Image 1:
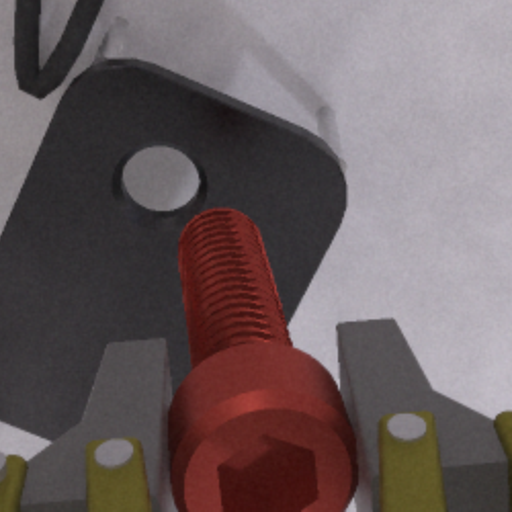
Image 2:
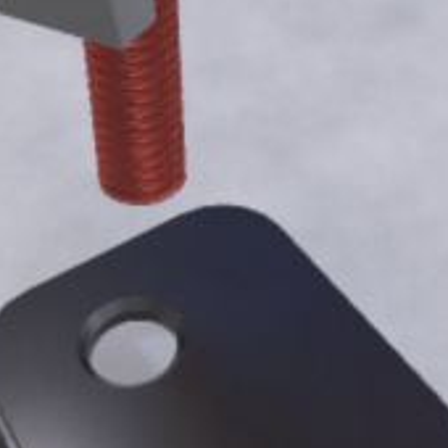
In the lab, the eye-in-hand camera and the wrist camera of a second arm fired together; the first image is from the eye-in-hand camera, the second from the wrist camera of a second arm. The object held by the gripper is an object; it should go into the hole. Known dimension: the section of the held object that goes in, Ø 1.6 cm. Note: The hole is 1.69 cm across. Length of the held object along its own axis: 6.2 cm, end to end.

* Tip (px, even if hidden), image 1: (219, 244)
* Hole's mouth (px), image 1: (159, 186)
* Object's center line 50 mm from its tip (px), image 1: (255, 421)
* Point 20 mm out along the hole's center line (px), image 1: (151, 232)
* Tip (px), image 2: (142, 179)
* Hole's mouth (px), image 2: (131, 340)
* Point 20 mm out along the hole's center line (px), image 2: (114, 271)
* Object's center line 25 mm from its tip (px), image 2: (132, 57)
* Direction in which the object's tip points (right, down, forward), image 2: [0.02, 0.79, 0.61]
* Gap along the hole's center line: 30 mm
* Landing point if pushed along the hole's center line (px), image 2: (162, 285)
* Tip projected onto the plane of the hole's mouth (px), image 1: (223, 175)
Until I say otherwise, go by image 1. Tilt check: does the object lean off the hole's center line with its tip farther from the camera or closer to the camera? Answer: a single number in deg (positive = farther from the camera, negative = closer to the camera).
+1
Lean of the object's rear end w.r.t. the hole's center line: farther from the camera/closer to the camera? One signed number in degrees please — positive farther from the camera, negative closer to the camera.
-1
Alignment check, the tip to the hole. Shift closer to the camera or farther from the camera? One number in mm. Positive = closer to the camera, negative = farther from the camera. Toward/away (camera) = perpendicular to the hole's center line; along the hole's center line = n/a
-4
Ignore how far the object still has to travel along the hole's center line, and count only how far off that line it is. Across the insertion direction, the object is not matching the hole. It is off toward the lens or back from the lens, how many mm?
Toward the lens, 4 mm.
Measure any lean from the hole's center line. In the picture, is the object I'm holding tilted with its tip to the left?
Yes
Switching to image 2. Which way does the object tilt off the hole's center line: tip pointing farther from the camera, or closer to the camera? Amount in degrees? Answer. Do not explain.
Closer, 5 degrees
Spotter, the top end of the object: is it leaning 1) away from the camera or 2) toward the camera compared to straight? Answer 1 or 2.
1
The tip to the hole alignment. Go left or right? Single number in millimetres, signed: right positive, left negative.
-8
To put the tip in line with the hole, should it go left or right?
Left
